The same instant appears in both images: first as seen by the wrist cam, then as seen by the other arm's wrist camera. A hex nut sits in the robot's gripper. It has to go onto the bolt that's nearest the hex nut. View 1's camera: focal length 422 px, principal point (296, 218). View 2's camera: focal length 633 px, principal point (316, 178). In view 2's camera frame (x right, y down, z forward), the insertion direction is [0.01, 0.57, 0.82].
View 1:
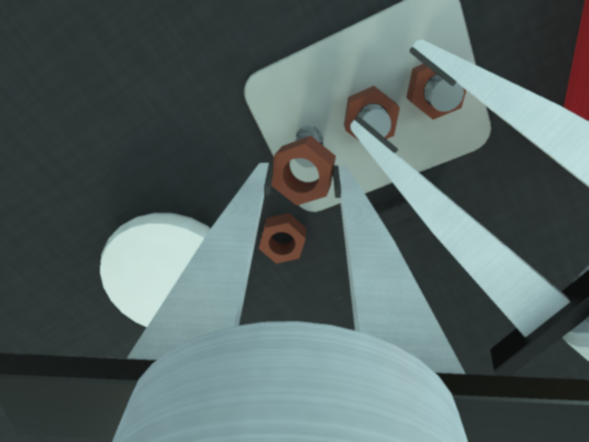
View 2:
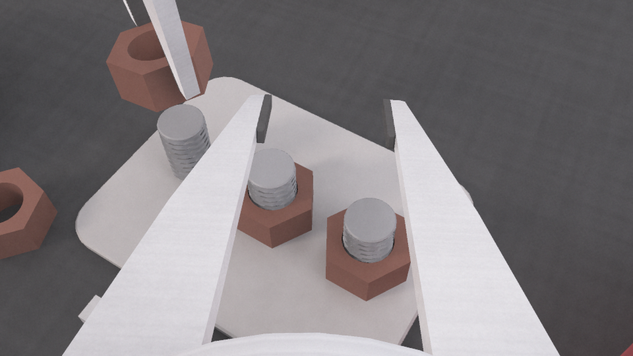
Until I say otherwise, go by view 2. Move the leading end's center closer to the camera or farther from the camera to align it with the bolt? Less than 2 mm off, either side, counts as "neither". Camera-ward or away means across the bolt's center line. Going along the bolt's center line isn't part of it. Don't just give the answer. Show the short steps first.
View 2: leading end at (168, 81), bolt at (180, 121)
View 1: leading end at (306, 165), bolt at (308, 153)
Let g be the gap along the axis, d the offset away from view 2's camera, and s the offset to the right in view 2
s ≈ -0.2 mm
In view 2 it looks 12.4 mm out along the axis: 0.66 g + 0.75 d = 12.4
In view 1 it looks -0.9 mm across the axis (right is positive): -0.97 d + 0.25 s = -0.9
Solving: g = 17.8 mm, d = 0.9 mm
=> neither
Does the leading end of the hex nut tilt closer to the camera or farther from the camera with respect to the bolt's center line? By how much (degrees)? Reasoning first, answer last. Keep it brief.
Leading end at (168, 81)
10 mm back along its center line: (158, 54)
If it were straight, that would be at (161, 57)
The difference has a component of 4.6 px farther from the camera
At about 2.38 px/mm, that's 4.6 / 2.38 = 1.9 mm
Its back end leans asin(1.9 / 10) = 11° that way, so its leading end points closer to the camera
=> 11° closer
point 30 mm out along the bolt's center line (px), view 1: (308, 175)
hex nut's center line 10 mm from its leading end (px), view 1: (302, 173)
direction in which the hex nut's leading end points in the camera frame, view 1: [0.23, -0.44, 0.87]
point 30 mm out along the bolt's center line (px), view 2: (161, 54)
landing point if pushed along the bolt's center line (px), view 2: (179, 119)
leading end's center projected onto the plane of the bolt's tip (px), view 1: (307, 153)
